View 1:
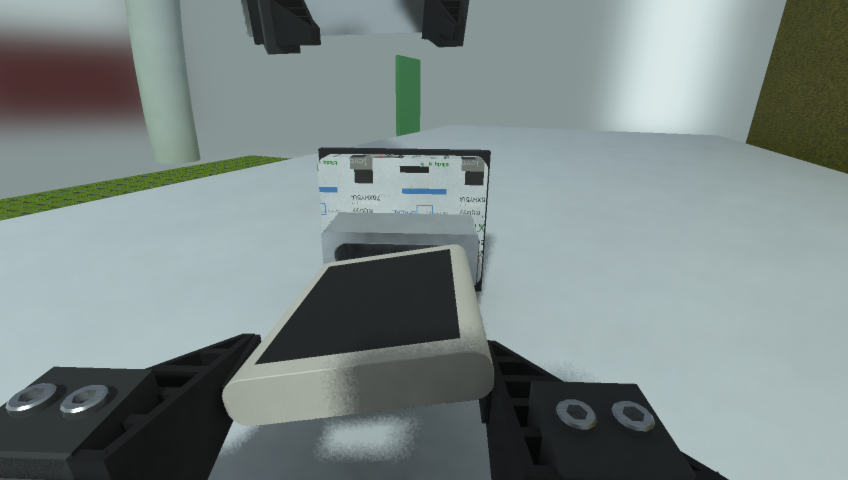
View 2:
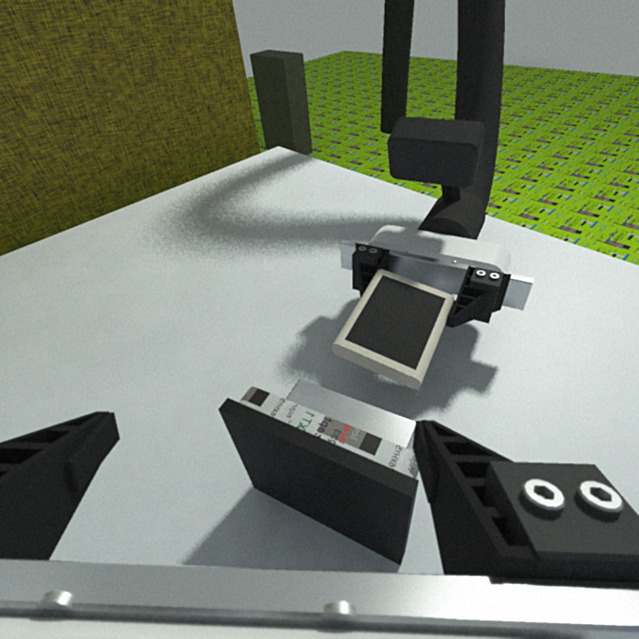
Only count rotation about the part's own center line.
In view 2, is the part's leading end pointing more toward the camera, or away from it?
Toward

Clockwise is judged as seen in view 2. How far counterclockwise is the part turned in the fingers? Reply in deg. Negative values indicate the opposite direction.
-10

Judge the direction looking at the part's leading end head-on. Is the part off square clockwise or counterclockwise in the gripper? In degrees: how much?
Clockwise, 10 degrees
